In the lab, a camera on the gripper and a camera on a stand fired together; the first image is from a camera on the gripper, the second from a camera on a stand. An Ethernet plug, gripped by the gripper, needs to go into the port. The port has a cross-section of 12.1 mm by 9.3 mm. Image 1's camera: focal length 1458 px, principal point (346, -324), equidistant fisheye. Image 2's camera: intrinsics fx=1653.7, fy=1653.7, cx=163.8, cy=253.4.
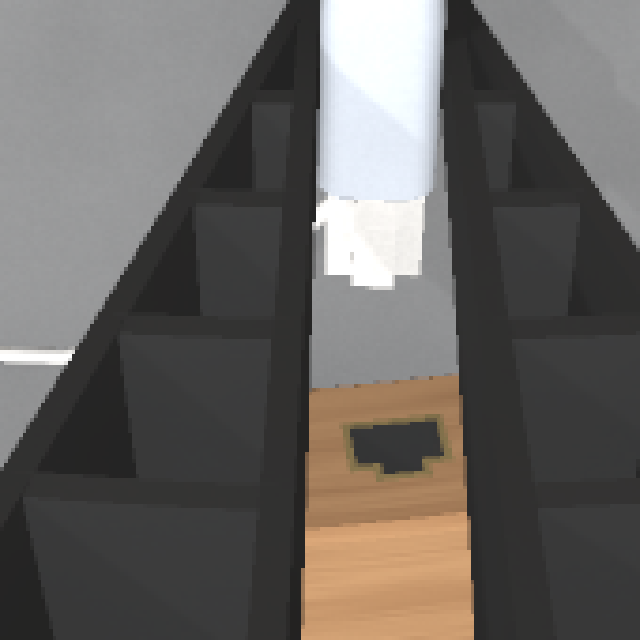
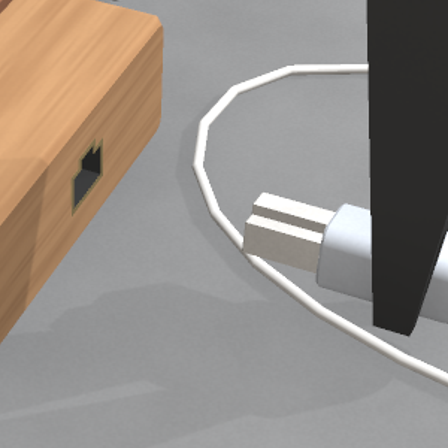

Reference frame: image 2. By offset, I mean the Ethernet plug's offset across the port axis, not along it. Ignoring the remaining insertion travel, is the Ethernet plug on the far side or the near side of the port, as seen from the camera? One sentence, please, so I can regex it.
It is on the far side.

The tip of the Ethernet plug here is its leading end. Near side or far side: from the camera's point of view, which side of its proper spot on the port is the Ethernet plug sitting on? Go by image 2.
Far side
